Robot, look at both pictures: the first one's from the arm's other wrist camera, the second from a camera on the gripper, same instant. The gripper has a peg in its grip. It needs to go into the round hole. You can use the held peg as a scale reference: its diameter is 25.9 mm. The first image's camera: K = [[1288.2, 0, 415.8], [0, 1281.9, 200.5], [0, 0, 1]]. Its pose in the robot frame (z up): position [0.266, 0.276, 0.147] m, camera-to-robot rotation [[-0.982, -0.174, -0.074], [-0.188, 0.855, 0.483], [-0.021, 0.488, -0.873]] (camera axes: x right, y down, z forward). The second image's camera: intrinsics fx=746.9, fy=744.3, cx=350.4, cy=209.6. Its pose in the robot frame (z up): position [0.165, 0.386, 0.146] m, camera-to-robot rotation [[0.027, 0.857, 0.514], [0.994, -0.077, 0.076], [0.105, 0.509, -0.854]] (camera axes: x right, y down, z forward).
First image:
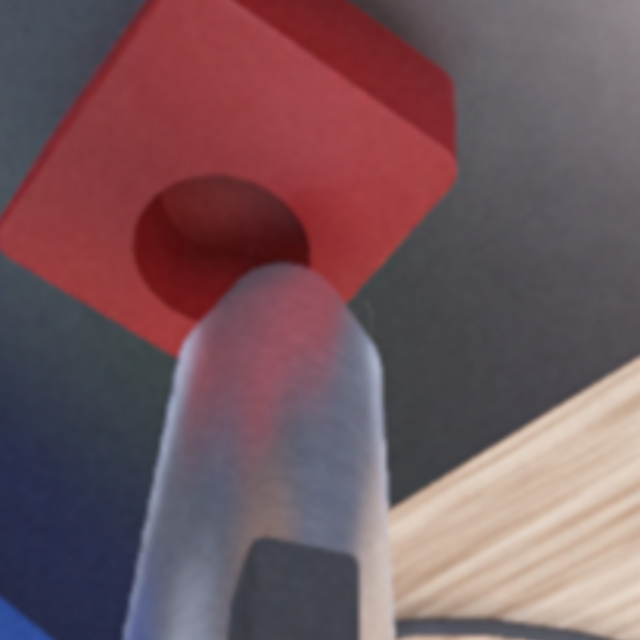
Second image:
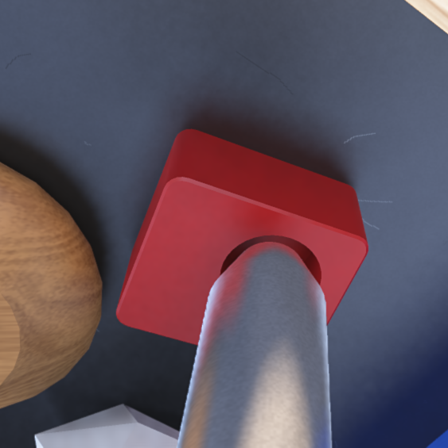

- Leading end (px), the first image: (284,315)
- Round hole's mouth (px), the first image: (221,253)
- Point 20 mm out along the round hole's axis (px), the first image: (198,332)
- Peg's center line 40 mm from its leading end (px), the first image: (270,508)
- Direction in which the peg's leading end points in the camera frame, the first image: [-0.05, -0.45, 0.89]
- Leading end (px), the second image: (270,271)
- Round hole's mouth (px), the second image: (271,277)
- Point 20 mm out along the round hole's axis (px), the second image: (272,327)
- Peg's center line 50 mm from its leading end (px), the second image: (257,420)
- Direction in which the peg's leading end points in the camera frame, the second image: [-0.05, -0.45, 0.89]
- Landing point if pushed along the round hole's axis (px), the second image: (269,243)
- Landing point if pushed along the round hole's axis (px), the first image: (293,268)

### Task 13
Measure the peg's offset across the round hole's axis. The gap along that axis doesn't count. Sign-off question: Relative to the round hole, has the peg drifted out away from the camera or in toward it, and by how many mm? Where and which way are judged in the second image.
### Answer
In toward the camera, 10.6 mm

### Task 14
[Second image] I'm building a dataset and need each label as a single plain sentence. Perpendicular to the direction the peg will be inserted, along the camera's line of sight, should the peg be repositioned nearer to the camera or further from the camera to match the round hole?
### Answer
It should be repositioned further from the camera.

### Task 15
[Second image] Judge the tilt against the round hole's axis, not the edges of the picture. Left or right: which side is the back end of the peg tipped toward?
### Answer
Left

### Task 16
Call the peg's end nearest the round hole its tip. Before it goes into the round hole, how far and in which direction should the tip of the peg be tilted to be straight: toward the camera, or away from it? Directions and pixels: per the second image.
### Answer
4° toward the camera

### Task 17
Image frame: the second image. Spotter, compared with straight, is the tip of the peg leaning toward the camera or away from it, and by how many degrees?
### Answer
Away from the camera, 4°
